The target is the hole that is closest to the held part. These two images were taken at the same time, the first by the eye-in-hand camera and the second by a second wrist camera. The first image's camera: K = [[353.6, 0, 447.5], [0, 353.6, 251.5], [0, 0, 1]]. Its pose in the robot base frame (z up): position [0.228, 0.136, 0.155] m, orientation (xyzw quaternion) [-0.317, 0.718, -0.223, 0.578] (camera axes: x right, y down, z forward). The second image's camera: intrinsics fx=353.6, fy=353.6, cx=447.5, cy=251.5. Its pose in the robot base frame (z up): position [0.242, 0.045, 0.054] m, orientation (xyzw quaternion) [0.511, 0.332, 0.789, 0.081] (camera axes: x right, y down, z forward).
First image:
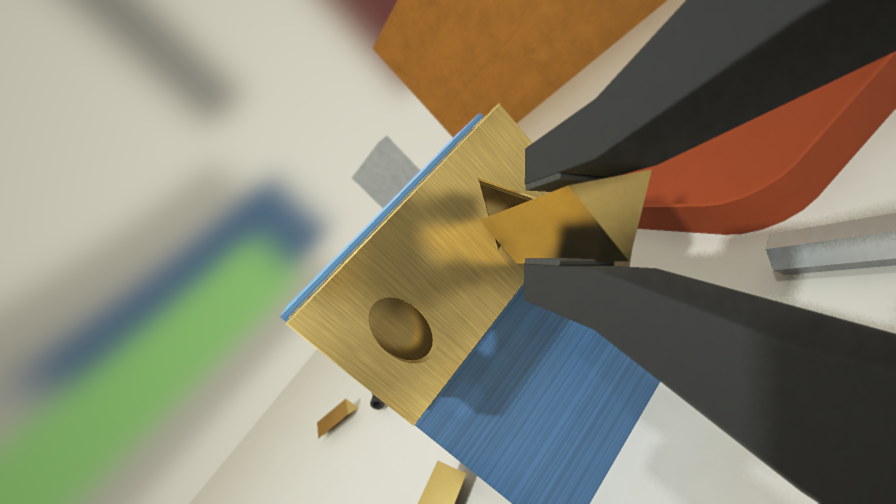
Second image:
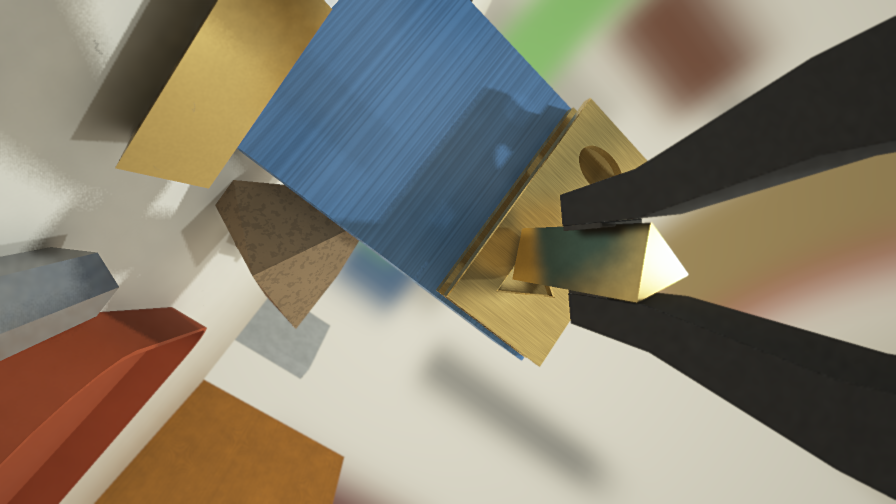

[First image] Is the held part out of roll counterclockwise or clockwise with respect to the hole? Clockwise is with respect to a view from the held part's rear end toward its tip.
Counterclockwise
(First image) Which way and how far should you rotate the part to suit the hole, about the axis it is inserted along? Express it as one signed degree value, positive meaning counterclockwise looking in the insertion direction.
-25°
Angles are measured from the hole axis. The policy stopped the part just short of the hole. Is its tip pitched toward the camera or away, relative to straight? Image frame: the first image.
Its tip is pitched away from the camera.
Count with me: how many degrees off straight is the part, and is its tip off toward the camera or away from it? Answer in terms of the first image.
7 degrees, away from the camera.
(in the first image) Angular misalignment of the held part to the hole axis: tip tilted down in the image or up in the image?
Down
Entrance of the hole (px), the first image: (506, 209)
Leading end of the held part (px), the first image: (509, 230)
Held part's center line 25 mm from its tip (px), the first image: (545, 222)
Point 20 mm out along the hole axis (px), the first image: (539, 200)
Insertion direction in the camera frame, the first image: [-0.35, 0.03, 0.94]
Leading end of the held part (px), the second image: (529, 256)
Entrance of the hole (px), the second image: (529, 275)
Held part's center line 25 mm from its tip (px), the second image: (575, 260)
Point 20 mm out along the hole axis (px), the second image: (558, 281)
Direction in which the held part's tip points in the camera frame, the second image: [-0.40, -0.03, 0.91]
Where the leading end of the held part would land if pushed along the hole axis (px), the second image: (527, 256)
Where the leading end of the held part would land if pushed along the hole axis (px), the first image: (507, 231)
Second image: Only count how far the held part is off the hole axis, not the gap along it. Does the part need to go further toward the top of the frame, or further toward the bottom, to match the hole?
Further toward the bottom
